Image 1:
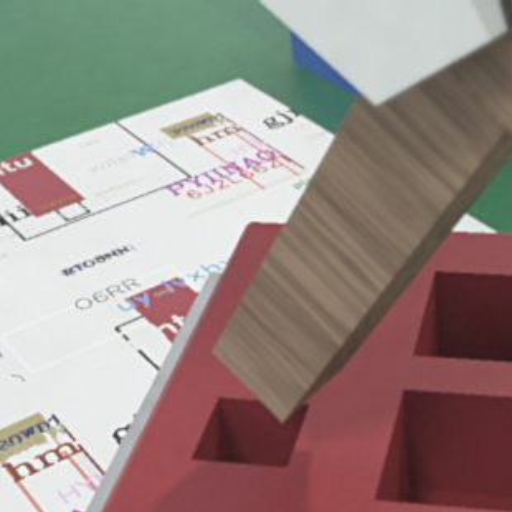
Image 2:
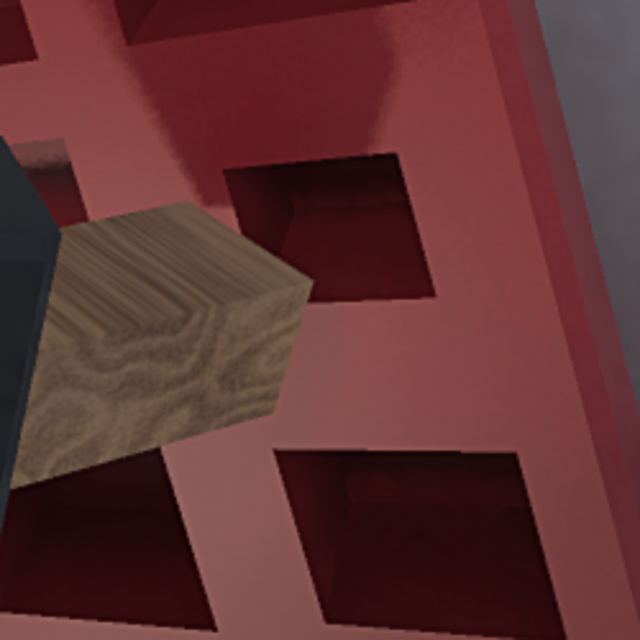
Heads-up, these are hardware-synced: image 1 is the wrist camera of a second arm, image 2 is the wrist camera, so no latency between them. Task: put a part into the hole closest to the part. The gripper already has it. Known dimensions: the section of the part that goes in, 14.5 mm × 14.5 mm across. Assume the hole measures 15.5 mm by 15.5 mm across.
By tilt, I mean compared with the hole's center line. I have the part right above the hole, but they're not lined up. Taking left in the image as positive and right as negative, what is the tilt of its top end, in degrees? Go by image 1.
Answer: -22°
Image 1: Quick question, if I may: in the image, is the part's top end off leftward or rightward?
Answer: It is off 22° rightward.
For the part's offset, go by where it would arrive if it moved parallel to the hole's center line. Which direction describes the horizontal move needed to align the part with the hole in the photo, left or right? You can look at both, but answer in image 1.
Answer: Left
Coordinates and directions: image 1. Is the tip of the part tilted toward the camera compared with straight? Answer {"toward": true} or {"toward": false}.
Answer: {"toward": false}
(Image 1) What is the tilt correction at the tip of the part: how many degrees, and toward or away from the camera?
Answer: 27° toward the camera
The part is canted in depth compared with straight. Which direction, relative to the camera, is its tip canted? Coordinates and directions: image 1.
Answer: Away from the camera
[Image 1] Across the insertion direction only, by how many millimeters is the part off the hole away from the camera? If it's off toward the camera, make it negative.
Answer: -3 mm
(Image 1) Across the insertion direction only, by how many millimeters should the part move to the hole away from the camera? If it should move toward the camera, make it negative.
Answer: +3 mm
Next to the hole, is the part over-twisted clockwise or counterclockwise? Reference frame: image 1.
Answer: clockwise
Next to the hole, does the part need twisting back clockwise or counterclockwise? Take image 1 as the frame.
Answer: counterclockwise
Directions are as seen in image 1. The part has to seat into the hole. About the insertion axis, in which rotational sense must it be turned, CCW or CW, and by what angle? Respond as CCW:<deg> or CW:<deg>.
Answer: CCW:25
